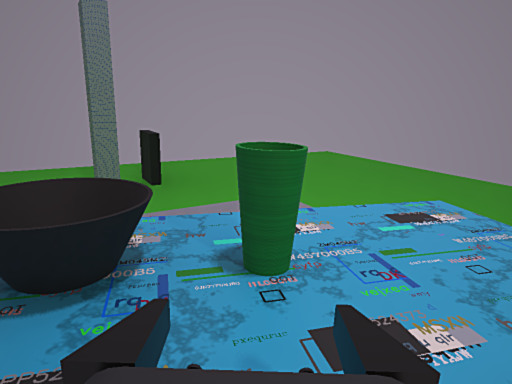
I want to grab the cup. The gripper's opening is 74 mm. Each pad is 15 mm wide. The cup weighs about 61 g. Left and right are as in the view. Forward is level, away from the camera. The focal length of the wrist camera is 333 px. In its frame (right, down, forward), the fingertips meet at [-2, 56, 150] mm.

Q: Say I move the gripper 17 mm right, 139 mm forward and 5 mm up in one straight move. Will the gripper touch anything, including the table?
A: No

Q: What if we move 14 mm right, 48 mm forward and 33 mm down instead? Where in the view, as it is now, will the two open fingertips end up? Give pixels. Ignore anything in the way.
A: [213, 313] and [333, 317]

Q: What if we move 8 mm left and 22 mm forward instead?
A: [165, 286] and [309, 291]

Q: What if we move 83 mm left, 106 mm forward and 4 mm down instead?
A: [96, 229] and [193, 233]

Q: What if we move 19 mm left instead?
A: [127, 311] and [291, 317]

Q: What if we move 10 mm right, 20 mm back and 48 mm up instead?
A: [180, 231] and [388, 238]

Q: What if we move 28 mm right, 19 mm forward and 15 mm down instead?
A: [234, 316] and [377, 321]

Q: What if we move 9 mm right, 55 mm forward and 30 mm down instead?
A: [208, 301] and [324, 305]
